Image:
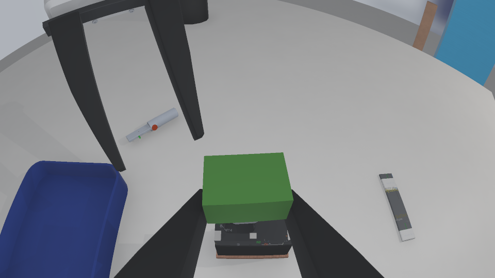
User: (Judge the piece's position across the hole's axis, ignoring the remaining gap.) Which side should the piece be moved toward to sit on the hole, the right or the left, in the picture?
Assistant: left
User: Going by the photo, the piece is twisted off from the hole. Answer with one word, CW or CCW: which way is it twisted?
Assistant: CCW
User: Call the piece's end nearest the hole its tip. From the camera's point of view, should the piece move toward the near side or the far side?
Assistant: Toward the near side.
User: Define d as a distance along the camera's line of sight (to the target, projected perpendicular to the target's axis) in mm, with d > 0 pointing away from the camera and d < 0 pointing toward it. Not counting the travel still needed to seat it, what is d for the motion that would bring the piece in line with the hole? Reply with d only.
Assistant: -1.2
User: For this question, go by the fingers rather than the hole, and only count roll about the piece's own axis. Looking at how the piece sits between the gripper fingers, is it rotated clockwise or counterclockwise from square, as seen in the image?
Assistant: Counterclockwise
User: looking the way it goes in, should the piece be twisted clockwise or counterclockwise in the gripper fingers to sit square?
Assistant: clockwise
